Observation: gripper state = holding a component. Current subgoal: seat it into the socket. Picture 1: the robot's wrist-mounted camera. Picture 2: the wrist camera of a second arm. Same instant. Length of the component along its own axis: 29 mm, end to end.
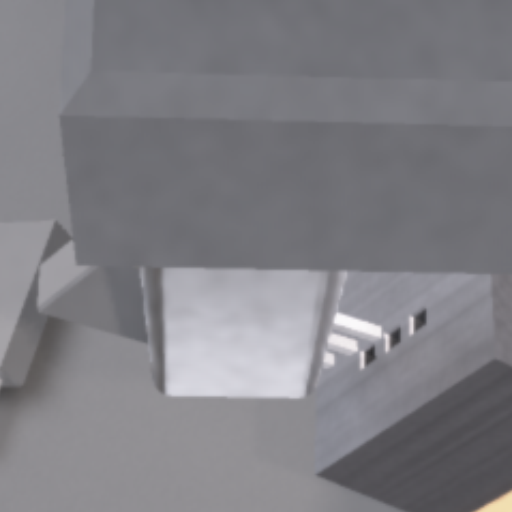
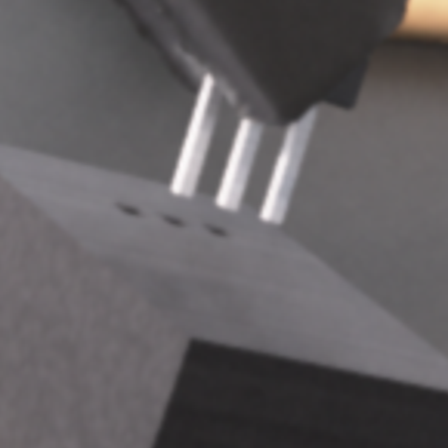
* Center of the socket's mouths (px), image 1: (392, 337)
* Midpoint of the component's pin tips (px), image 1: (353, 348)
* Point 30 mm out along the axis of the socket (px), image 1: (109, 206)
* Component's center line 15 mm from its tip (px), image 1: (214, 305)
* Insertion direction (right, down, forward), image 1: [0.80, 0.33, 0.50]
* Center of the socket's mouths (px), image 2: (176, 220)
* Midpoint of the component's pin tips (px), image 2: (226, 207)
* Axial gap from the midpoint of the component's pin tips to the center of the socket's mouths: 2 mm
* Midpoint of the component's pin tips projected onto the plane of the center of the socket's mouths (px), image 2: (218, 230)
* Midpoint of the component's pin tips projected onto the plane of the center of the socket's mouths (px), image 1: (368, 354)
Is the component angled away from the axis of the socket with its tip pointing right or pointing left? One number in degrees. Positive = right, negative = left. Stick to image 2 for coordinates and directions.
+1.8
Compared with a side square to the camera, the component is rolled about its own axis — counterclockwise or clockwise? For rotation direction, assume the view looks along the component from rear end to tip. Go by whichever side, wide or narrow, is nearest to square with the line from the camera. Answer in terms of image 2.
Counterclockwise
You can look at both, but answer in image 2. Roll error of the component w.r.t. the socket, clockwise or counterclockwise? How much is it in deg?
6.7° clockwise
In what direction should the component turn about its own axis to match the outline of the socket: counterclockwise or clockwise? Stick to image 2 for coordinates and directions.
Counterclockwise
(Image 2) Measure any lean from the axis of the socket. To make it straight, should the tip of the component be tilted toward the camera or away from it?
The tip should be tilted 6.5° away from the camera.
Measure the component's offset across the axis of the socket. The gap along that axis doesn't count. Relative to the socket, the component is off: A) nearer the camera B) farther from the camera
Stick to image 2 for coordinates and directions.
B
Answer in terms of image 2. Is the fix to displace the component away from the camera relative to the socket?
No
